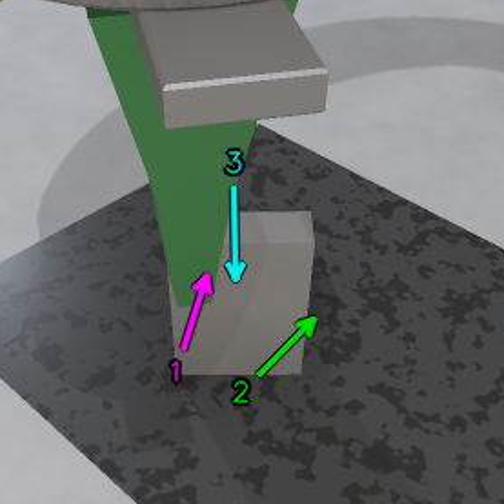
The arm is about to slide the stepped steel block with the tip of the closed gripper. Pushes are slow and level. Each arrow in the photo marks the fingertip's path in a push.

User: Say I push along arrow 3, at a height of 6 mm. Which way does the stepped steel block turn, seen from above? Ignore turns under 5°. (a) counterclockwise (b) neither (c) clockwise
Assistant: b
